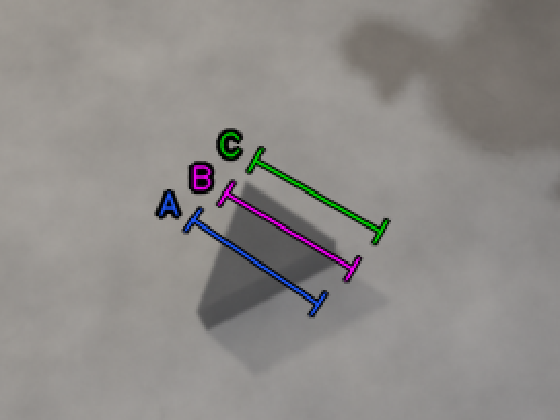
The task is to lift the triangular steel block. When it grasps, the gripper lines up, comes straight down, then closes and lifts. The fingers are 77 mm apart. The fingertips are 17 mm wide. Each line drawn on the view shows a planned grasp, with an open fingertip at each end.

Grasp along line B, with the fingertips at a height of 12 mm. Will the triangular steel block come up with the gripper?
Yes
